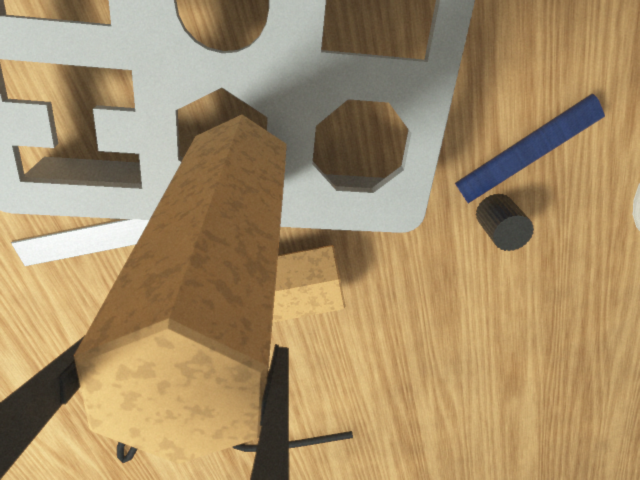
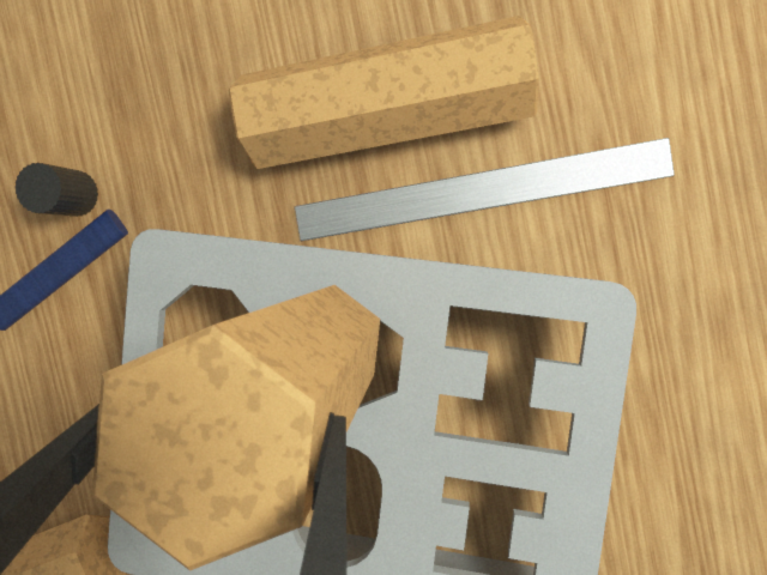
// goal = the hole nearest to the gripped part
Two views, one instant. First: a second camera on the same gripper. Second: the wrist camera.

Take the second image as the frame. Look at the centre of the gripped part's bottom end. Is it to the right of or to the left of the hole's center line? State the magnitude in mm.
8 mm left
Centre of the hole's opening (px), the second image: (353, 358)
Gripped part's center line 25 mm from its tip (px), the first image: (233, 189)
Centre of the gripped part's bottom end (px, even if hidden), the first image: (241, 163)
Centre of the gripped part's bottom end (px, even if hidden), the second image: (329, 340)
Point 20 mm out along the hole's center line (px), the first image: (217, 156)
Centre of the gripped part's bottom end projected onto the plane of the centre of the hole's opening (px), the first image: (242, 156)
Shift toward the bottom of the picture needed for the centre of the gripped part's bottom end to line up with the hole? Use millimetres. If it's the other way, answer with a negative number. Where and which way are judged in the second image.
8
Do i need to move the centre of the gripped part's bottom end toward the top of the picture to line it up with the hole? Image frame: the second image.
No
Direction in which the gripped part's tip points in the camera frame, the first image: [-0.03, -0.52, 0.85]
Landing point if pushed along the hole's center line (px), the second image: (333, 337)
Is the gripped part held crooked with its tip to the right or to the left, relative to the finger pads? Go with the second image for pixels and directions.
Right
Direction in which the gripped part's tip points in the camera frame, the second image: [0.08, -0.06, 0.99]
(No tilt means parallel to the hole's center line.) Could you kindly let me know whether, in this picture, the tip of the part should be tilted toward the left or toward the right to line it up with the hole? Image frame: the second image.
The tip should be tilted toward the right.
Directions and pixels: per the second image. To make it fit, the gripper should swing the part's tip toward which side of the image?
Right
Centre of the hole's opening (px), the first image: (222, 139)
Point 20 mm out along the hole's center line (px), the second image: (342, 369)
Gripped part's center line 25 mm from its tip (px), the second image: (315, 351)
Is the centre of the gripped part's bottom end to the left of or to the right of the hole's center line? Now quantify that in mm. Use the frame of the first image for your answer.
10 mm right
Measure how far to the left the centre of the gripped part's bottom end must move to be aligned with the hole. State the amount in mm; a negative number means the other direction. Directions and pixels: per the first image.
10
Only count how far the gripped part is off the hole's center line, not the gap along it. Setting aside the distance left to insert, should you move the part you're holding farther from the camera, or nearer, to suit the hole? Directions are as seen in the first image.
Nearer
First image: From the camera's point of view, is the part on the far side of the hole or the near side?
The far side
